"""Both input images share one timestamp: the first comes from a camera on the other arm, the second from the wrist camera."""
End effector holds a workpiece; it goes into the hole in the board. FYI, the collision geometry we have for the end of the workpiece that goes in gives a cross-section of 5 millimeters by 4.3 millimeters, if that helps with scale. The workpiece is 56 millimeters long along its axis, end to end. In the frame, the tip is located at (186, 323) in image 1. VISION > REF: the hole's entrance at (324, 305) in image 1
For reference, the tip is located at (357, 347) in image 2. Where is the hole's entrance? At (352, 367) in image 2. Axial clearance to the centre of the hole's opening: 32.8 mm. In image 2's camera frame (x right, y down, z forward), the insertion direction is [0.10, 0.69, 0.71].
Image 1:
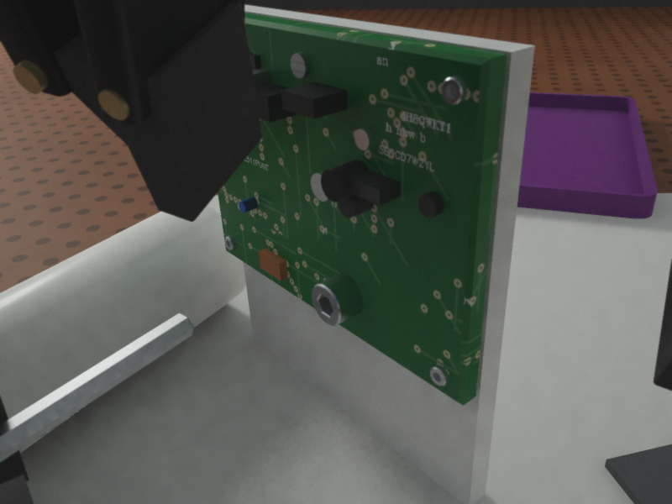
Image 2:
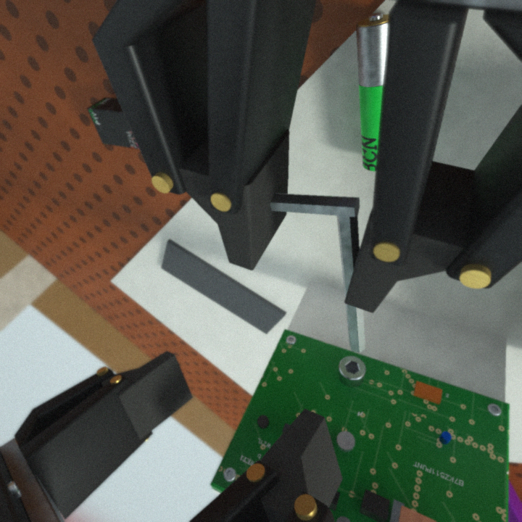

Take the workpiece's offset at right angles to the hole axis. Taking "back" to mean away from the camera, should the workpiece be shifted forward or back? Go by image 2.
back
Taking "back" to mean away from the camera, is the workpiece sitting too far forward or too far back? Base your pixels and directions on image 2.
too far forward
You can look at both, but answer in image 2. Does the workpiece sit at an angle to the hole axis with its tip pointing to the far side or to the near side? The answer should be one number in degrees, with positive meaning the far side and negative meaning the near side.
-4
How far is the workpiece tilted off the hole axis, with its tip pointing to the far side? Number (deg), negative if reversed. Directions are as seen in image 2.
-4
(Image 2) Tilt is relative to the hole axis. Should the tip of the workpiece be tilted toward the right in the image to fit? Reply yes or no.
no
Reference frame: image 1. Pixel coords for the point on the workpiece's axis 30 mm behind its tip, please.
(41, 417)
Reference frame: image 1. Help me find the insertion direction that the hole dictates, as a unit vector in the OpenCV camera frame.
[0.76, -0.34, 0.55]
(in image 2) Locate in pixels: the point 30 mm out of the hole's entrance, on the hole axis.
(359, 324)
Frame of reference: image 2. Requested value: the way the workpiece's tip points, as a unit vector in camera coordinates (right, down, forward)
[0.21, 0.76, 0.62]
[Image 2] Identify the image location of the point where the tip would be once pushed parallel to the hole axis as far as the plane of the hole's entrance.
(349, 392)
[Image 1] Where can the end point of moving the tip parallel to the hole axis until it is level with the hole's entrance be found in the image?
(317, 263)
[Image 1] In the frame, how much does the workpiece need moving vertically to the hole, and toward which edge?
9 mm, toward the bottom edge
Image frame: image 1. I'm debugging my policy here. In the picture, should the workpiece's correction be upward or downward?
Downward
